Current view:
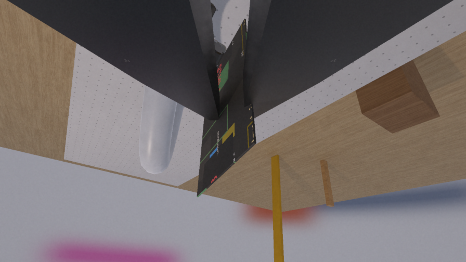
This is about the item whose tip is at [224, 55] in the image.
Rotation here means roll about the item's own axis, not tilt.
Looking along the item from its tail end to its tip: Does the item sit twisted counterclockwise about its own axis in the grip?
no
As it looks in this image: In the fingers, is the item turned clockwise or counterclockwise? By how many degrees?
28° clockwise
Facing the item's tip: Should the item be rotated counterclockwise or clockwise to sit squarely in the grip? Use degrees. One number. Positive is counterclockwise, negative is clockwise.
-28
